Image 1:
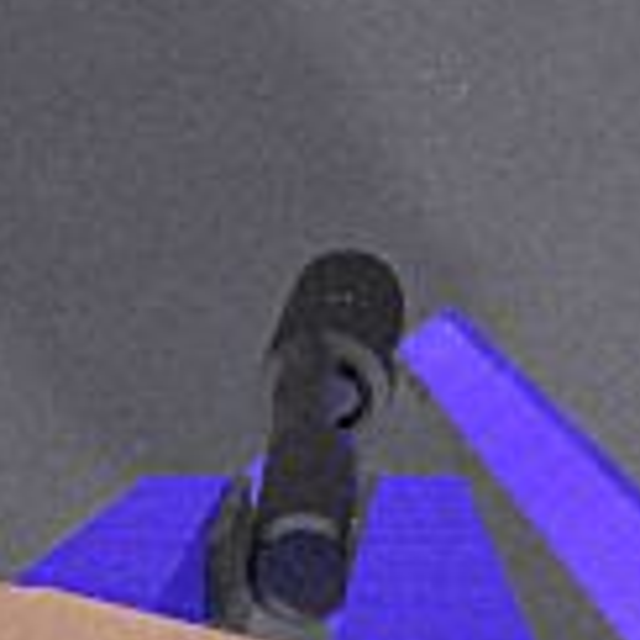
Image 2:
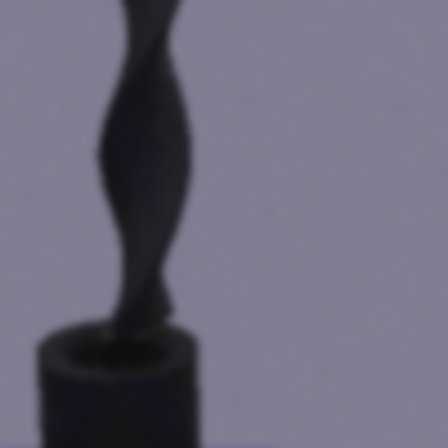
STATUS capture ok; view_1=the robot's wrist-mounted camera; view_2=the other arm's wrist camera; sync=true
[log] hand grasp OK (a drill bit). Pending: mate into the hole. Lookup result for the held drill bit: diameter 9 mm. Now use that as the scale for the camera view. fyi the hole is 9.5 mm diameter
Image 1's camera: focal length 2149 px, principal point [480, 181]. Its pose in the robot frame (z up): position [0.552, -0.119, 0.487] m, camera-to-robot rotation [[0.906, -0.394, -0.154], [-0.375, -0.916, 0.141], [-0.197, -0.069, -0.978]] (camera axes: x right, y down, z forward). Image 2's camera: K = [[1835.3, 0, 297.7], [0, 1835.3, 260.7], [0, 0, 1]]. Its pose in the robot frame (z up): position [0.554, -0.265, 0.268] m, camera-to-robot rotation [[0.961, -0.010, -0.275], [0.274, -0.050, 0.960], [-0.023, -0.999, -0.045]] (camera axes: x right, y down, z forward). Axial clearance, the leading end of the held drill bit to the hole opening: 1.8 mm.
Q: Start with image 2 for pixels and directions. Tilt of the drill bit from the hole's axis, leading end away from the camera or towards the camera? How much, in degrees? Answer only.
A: 1° away
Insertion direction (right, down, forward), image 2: [0.00, 0.94, 0.33]
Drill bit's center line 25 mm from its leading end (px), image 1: [315, 428]

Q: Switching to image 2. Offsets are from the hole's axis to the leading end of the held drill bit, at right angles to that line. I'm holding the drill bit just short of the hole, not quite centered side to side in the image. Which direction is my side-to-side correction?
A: Leftward.

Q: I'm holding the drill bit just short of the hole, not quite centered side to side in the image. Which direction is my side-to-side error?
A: Rightward.
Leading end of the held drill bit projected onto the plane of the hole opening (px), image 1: [321, 370]
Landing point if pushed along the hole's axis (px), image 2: [142, 337]
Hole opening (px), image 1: [322, 400]
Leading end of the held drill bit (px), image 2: [141, 320]
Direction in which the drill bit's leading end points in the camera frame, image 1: [-0.05, -0.13, 0.99]
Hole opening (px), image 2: [117, 347]
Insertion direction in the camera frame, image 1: [-0.01, -0.14, 0.99]

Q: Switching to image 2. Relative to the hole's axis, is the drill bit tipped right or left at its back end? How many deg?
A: 3° right

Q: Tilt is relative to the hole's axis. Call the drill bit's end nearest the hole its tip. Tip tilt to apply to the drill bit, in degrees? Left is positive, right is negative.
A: -3°
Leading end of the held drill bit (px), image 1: [320, 374]

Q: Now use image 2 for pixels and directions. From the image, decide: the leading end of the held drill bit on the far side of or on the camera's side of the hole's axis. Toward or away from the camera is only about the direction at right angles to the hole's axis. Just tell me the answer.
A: Far side

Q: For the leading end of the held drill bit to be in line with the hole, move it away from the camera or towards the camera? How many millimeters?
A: 2 mm towards
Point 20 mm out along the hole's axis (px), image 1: [309, 447]
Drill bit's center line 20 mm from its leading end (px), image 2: [145, 121]
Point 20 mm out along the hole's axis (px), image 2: [110, 146]
